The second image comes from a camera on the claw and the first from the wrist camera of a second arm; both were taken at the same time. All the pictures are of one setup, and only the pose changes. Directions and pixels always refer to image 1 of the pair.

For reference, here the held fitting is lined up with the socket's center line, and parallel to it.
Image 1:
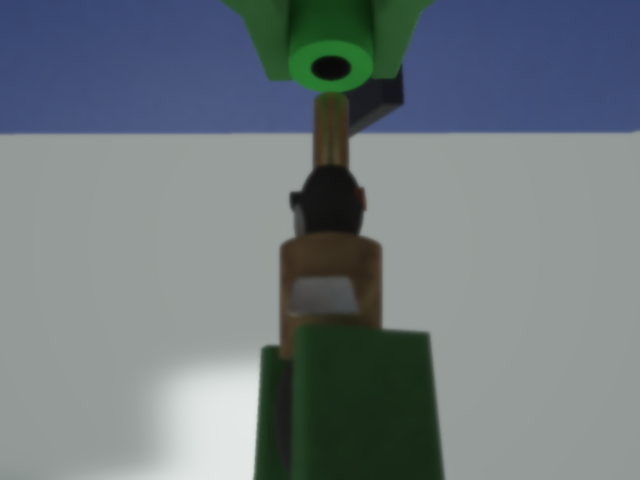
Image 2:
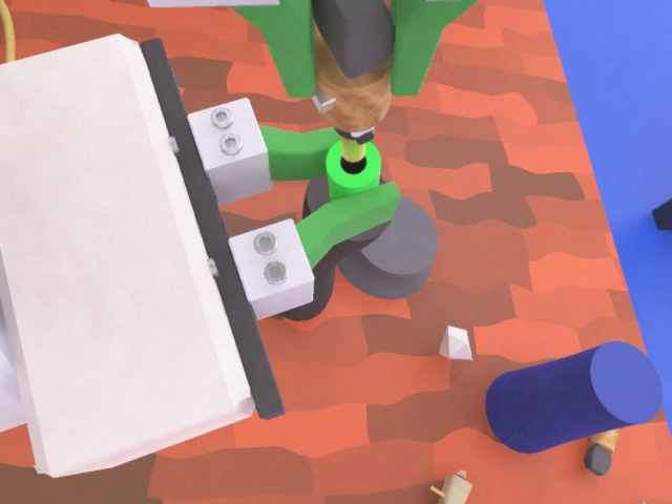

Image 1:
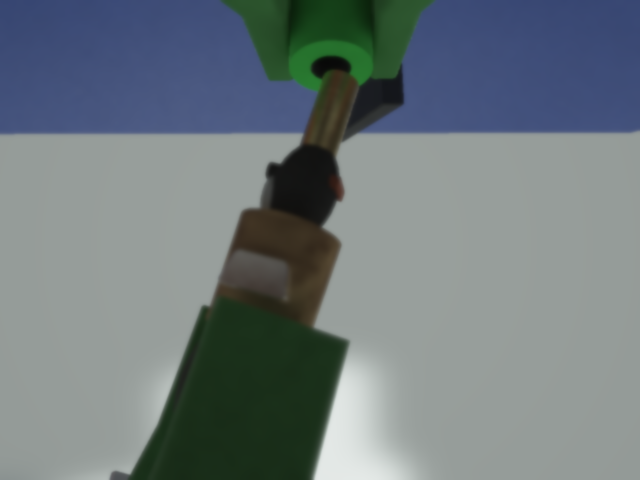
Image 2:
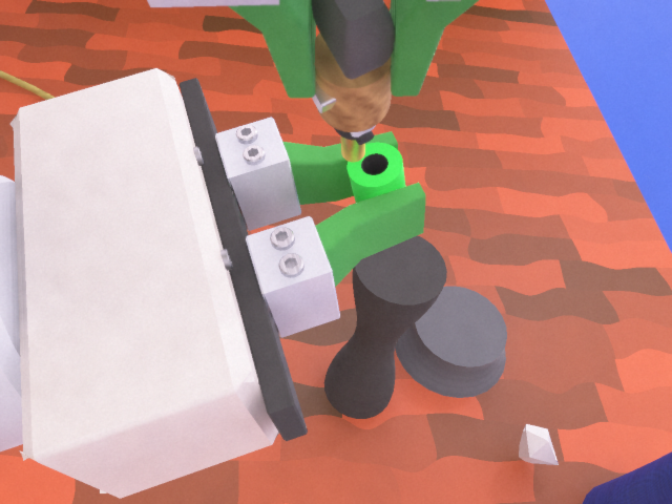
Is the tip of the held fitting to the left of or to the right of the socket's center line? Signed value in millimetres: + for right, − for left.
1.8
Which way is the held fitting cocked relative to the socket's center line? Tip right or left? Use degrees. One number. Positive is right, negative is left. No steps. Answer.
17
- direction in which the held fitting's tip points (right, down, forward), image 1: [0.30, -0.92, 0.25]
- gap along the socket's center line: 5.6 mm

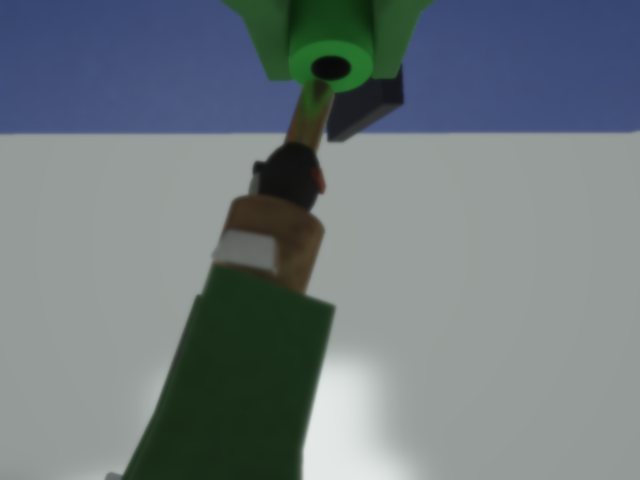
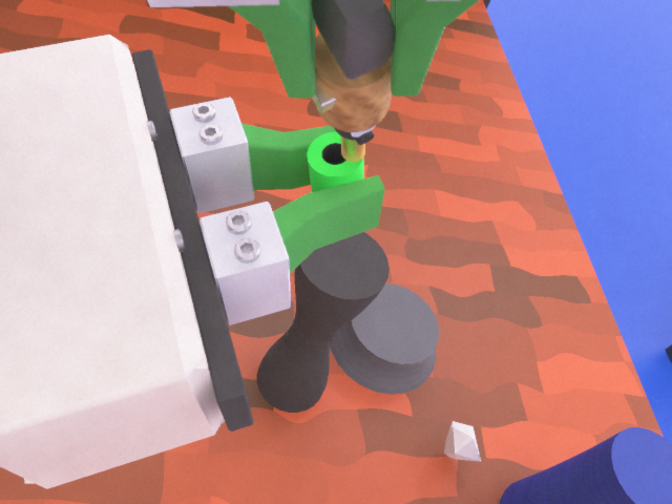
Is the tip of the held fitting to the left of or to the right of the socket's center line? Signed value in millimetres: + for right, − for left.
-2.1
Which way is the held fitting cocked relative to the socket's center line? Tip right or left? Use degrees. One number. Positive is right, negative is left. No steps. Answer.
14
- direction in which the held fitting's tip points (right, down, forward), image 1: [0.25, -0.89, 0.37]
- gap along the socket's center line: 1.6 mm
